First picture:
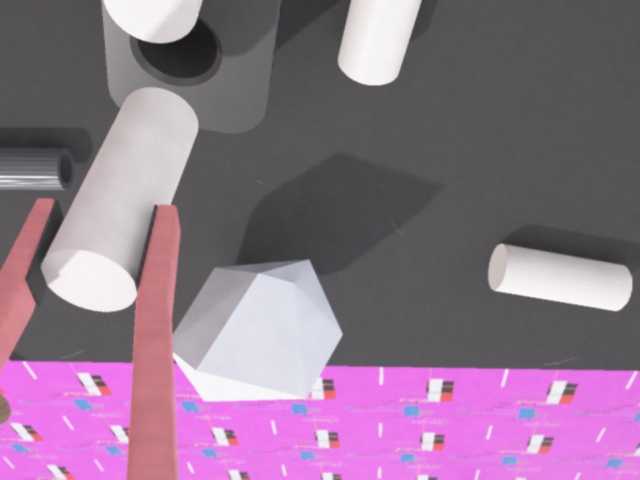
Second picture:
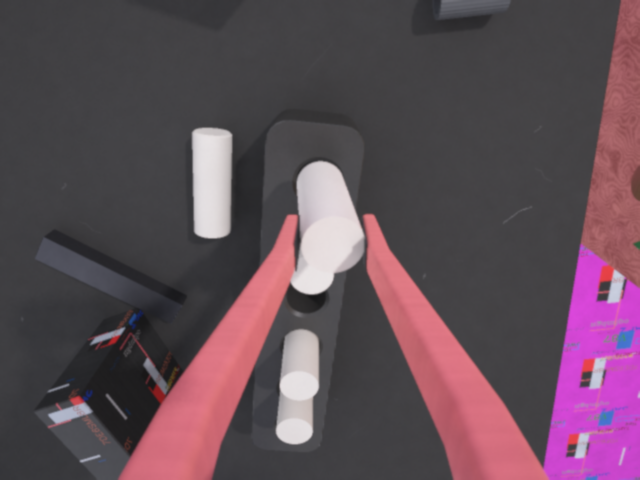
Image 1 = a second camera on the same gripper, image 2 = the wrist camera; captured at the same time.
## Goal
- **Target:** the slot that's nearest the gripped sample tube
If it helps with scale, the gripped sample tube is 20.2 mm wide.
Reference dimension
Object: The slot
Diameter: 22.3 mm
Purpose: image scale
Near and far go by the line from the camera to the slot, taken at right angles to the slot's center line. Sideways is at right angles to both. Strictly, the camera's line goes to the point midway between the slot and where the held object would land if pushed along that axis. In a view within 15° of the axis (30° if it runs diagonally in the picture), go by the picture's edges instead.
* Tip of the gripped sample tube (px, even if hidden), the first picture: x=161, y=117
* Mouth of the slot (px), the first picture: x=176, y=49
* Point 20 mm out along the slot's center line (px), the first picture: x=162, y=94
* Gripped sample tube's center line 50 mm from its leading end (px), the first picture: x=99, y=257
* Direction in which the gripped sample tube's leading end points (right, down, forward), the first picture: [0.12, -0.73, 0.68]
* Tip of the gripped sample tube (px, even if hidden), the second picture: x=320, y=183
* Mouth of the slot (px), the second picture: x=318, y=183
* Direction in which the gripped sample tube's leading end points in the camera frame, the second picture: [-0.07, -0.46, 0.88]
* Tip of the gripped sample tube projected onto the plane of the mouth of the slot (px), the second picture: x=319, y=169
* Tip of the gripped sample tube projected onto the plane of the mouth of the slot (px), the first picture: x=176, y=68
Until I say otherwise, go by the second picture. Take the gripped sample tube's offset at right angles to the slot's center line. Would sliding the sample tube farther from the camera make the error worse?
No
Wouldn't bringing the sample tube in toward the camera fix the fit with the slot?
No
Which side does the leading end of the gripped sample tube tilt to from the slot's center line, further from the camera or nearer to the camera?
Nearer
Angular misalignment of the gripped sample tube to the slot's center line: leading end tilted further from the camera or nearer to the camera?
Nearer
